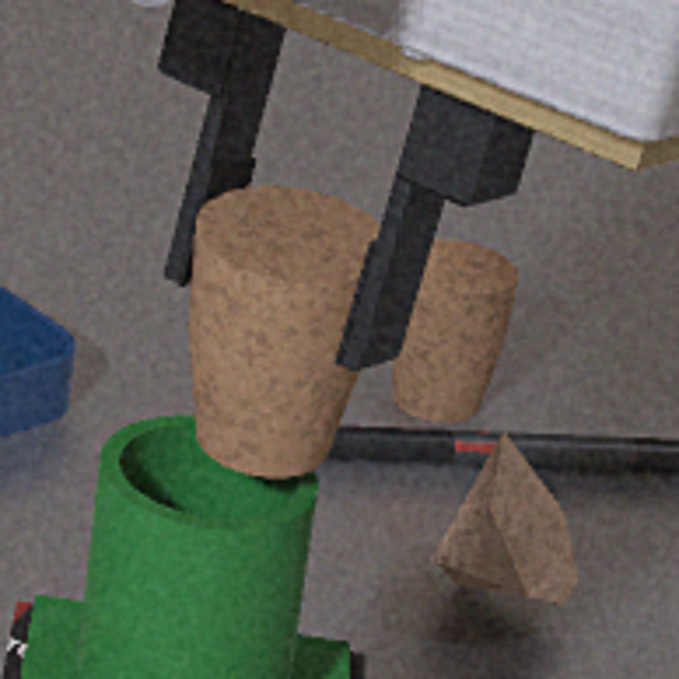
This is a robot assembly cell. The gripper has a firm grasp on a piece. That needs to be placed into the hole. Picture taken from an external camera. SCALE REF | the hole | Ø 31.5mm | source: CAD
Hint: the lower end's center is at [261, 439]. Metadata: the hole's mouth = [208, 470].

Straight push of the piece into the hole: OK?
No. Tilt the piece's upper end 4 degrees away from the viewer, pivoting on its lower end. Move the piece 8.5 mm to the left and 2.2 mm toward the viewer. Then guide it straight in.

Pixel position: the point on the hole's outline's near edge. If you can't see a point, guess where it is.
[201, 516]

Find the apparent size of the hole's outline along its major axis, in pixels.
180 px

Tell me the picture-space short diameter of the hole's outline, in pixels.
89 px

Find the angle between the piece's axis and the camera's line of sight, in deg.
56 degrees

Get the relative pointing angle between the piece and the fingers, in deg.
13 degrees

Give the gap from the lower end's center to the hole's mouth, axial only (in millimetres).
6.6 mm

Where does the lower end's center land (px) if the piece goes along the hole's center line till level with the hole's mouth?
[257, 471]
